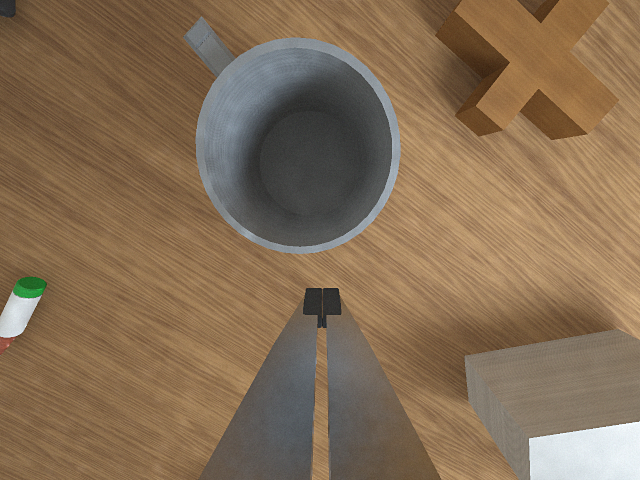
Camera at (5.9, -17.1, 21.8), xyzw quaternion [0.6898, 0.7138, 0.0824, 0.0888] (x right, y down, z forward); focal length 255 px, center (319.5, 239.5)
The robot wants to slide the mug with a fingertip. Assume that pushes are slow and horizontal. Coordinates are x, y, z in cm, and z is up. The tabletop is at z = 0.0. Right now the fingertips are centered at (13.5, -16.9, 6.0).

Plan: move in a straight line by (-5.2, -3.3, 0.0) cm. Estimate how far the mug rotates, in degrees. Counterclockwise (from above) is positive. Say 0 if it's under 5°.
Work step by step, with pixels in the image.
The push goes from (322, 292) to (272, 214).
In the image, it goes mostly up.
The center of mass is at (300, 155).
The push's line passes left of the center of mass.
Pushing up, left of the center of mass, turns it clockwise.
Answer: -9
